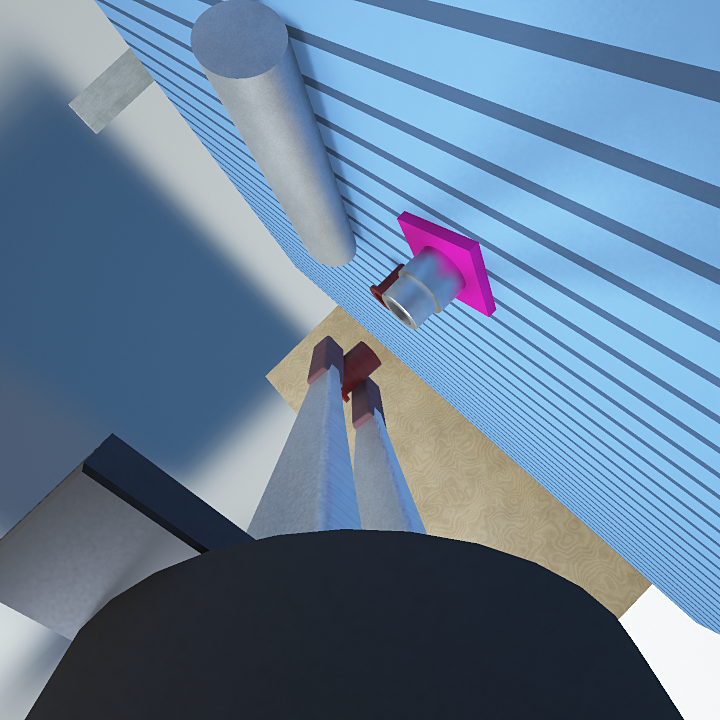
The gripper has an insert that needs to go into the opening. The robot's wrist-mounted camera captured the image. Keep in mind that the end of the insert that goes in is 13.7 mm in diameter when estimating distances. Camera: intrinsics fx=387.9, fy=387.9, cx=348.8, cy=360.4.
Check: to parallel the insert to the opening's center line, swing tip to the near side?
yes
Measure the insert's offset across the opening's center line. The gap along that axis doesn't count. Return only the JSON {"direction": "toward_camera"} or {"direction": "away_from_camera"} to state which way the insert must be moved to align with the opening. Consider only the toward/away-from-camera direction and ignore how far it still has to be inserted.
{"direction": "toward_camera"}
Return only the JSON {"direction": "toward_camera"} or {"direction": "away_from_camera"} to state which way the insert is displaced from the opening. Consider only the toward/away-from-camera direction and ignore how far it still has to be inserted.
{"direction": "away_from_camera"}
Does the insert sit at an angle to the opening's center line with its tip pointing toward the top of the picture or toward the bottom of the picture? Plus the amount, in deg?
4° down
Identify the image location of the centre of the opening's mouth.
x=398, y=312
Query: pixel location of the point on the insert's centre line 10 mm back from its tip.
x=353, y=368
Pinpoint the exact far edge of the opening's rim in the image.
x=396, y=315
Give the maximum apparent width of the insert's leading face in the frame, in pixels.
31
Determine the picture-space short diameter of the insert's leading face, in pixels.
6
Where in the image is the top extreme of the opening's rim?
x=386, y=300
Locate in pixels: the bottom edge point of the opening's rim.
x=410, y=324
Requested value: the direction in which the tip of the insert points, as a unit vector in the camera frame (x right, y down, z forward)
[0.75, -0.65, 0.13]
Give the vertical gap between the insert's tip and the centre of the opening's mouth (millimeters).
20
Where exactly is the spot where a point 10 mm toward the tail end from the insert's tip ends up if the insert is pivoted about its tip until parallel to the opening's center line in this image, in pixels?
x=354, y=369
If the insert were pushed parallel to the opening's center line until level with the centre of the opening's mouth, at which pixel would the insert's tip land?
x=404, y=320
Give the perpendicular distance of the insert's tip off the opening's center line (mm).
5
